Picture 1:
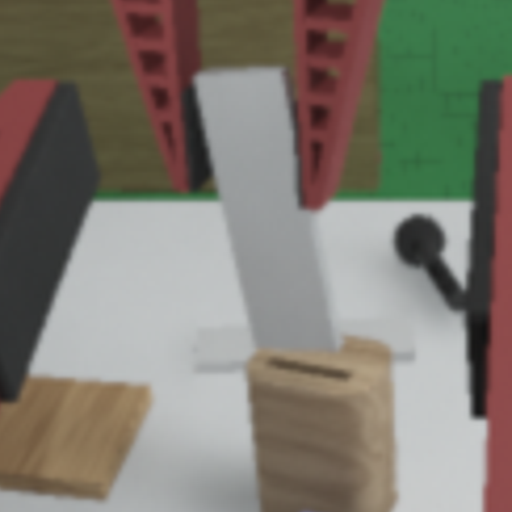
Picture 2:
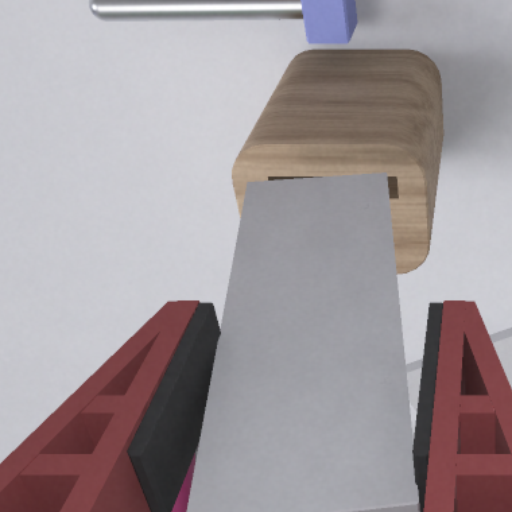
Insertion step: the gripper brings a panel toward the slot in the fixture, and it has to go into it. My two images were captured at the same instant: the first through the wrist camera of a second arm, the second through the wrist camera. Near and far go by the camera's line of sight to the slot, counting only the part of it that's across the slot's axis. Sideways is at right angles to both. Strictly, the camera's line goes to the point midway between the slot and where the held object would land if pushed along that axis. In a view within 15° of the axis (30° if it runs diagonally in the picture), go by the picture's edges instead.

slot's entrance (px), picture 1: (308, 369)
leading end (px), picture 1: (298, 346)
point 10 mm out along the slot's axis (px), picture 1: (306, 335)
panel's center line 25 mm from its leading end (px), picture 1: (278, 255)
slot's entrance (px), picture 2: (333, 187)
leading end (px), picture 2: (319, 187)
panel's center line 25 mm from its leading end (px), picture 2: (316, 270)
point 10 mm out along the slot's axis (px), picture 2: (324, 215)
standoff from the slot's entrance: 9.9 mm
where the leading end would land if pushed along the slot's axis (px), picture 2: (329, 160)
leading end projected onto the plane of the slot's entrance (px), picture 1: (301, 379)

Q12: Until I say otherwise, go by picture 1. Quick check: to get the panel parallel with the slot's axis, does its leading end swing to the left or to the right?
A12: left

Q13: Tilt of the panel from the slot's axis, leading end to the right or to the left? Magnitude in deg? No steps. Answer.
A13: right, 8°

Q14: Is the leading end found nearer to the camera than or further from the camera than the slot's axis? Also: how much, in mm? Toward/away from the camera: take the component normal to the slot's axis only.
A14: nearer, 4.9 mm

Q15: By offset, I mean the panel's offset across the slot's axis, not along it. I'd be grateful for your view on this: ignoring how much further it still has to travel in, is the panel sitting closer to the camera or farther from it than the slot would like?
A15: closer

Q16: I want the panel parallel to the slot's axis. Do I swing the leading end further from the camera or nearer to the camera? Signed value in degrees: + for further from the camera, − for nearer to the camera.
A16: +4

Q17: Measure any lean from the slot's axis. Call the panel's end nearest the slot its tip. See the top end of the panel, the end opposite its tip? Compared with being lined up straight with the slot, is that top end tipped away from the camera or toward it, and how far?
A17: Away from the camera, 4 degrees.

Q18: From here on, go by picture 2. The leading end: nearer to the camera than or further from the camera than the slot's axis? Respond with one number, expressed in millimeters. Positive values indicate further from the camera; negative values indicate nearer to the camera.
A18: -4.7

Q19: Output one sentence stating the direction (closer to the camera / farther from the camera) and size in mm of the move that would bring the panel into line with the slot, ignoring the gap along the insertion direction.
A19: Move it 4.7 mm farther from the camera.
